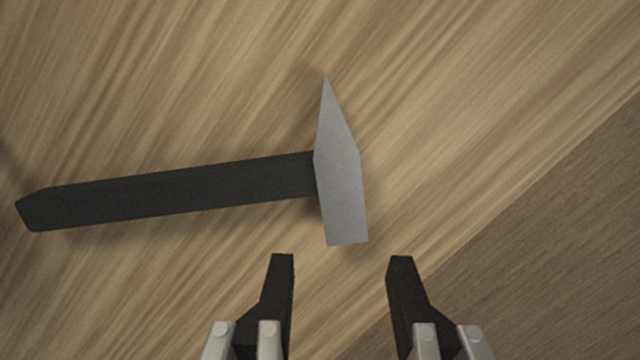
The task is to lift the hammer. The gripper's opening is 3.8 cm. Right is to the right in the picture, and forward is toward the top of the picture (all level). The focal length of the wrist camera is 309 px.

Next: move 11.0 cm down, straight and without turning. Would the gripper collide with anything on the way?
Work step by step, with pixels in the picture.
Path of the gripper's tip: [340, 267] to [331, 175]
Height above the table: 12.3 cm to 1.3 cm
After 9.0 cm, a finger hits the hammer at [363, 195].
Answer: Yes

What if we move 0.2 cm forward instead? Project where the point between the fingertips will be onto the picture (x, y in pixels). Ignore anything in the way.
[340, 263]

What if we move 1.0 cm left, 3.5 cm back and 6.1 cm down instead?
[317, 254]

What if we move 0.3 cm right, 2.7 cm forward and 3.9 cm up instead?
[365, 272]

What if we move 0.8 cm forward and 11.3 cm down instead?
[331, 163]

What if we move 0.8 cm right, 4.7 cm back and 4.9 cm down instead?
[346, 282]

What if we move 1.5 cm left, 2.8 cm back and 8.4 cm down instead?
[310, 226]
